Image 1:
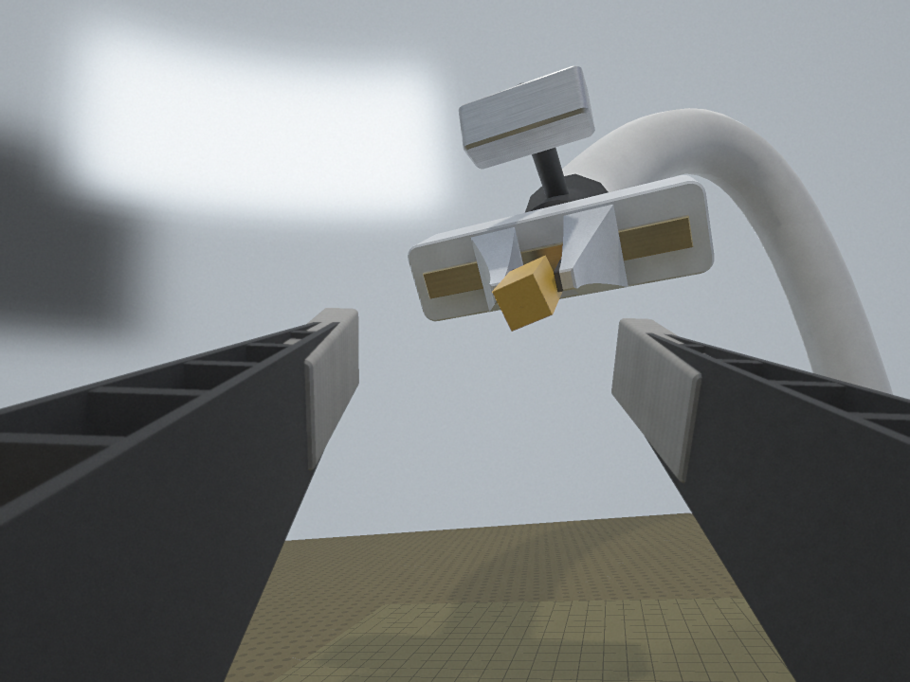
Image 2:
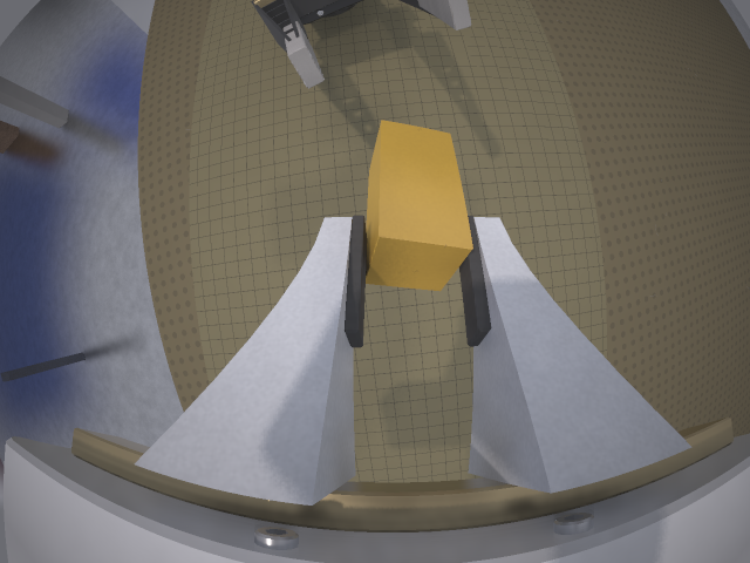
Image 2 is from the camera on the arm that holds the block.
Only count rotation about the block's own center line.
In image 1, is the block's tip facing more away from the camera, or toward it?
Toward
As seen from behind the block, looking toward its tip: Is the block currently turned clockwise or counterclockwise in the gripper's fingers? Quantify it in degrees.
13 degrees clockwise
